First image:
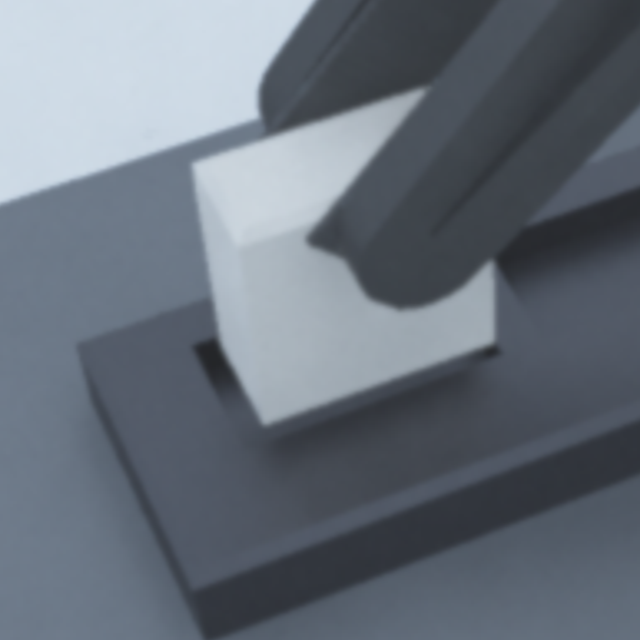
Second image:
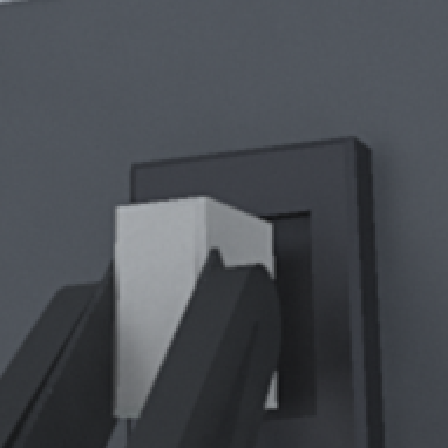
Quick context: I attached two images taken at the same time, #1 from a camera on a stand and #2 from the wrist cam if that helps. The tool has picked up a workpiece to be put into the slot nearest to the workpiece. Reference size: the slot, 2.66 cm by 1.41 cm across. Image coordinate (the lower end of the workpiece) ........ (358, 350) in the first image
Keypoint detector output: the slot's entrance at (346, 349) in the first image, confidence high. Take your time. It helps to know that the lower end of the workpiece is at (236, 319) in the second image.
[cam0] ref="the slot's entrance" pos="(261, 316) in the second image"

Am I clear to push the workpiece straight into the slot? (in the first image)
Not yet. Move the workpiece 2.3 mm to the far side. Then push it straight in.
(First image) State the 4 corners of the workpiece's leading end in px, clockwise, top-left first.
(236, 354), (441, 282), (480, 345), (271, 420)
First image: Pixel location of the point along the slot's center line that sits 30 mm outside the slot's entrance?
(321, 117)
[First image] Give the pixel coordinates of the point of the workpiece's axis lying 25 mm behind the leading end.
(341, 155)
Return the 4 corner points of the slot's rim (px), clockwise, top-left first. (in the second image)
(209, 222), (310, 210), (316, 415), (210, 426)
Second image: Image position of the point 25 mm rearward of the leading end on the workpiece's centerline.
(157, 303)
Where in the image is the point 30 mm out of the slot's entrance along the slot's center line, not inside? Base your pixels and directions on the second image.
(168, 293)
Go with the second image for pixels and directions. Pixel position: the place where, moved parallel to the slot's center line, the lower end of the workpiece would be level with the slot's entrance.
(243, 320)
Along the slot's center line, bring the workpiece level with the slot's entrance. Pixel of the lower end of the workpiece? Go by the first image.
(359, 367)
